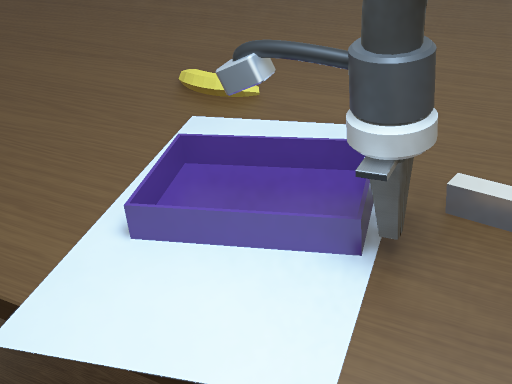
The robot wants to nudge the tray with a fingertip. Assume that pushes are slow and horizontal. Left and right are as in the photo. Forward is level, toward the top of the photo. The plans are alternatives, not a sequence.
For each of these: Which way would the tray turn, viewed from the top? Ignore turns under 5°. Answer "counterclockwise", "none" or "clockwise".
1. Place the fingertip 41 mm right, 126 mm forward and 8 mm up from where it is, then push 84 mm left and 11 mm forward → counterclockwise
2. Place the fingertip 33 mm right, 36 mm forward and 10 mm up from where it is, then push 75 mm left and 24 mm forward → none
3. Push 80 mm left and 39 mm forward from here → clockwise
